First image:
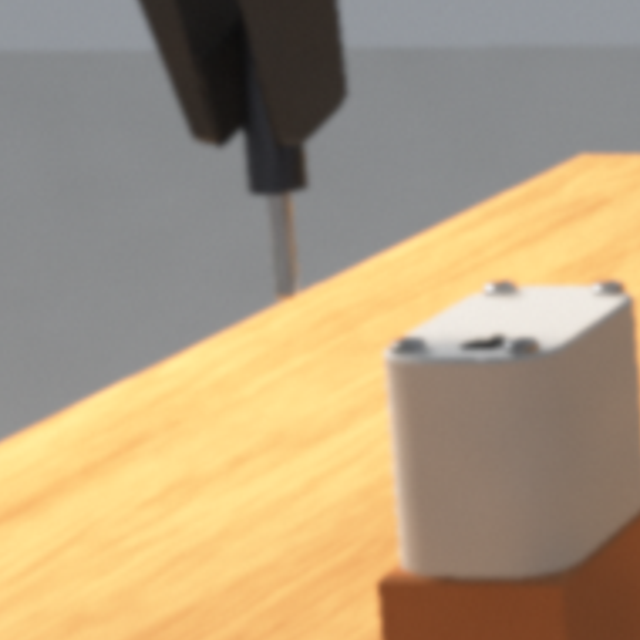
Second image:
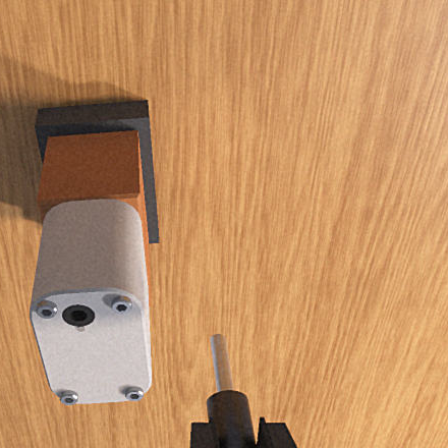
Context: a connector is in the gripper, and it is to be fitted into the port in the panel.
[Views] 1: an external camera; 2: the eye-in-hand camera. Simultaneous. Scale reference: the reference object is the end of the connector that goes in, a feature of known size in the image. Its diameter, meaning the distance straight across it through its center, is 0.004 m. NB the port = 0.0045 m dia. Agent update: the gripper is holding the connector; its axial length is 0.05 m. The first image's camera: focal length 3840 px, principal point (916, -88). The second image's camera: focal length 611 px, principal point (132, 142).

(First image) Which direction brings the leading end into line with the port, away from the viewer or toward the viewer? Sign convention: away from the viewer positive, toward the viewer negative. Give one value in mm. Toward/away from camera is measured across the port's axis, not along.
-17.9

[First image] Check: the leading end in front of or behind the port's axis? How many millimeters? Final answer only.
17.9 mm behind

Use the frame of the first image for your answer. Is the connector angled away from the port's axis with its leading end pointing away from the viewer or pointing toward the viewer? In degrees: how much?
0°

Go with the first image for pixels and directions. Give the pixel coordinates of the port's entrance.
(486, 344)

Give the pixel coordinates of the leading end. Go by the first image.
(287, 298)

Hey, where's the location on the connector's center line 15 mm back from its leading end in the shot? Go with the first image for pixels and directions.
(279, 207)

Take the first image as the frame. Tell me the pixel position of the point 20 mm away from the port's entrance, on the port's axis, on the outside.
(477, 220)

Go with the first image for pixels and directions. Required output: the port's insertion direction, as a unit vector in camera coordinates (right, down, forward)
[0.06, 0.99, 0.12]

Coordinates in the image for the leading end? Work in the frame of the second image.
(217, 337)

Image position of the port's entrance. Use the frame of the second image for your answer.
(78, 315)

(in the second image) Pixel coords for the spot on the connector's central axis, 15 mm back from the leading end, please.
(225, 390)

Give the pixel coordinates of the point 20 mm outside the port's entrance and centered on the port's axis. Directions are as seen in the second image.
(73, 384)

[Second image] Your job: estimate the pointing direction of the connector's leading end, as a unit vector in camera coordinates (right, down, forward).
[-0.01, -0.58, 0.82]

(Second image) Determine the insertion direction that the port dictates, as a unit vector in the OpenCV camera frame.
[-0.01, -0.58, 0.82]

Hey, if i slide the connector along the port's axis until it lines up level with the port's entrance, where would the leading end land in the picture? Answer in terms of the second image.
(214, 315)

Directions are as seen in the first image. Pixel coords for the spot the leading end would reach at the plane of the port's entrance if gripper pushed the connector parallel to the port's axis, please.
(290, 338)

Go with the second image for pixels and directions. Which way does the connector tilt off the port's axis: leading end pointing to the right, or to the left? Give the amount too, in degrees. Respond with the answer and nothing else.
0°
